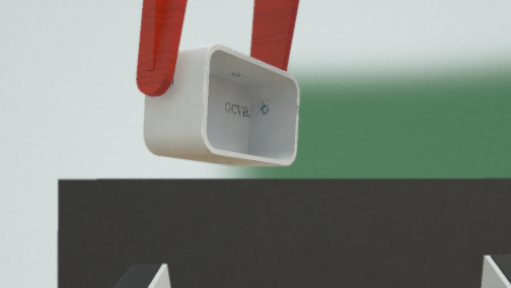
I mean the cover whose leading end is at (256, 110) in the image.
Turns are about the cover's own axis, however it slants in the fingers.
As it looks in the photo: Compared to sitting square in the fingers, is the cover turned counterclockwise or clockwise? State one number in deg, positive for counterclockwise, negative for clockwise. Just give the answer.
6

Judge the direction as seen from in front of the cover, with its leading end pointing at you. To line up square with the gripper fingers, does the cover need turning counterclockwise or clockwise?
Clockwise
